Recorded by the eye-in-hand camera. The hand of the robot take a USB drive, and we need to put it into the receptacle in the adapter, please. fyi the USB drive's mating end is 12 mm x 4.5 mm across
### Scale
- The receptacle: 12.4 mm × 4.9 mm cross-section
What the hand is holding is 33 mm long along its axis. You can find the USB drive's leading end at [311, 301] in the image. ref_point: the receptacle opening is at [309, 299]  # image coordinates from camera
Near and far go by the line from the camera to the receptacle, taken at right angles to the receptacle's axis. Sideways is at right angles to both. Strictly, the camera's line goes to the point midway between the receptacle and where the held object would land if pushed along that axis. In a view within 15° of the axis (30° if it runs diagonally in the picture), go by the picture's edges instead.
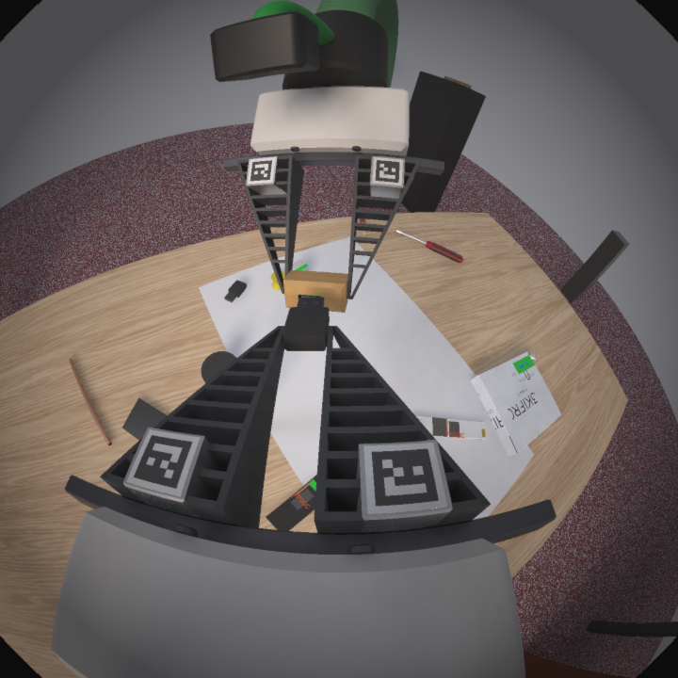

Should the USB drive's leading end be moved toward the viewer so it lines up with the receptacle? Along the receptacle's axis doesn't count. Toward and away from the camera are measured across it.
no
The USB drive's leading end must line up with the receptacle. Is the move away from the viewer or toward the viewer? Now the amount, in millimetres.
9.8 mm away
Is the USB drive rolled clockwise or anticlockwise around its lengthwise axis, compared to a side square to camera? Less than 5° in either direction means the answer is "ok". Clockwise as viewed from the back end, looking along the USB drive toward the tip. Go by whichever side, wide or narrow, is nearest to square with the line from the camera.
anticlockwise
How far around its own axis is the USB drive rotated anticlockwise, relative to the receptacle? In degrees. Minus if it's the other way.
1
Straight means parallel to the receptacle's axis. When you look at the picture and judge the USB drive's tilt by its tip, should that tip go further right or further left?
The tip should go further right.
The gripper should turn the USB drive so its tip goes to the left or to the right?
So the tip goes to the right.
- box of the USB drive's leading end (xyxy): [298, 296, 324, 305]
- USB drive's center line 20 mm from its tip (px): [307, 324]
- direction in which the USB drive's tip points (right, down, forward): [0.00, -0.60, 0.80]
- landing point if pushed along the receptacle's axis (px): [318, 286]
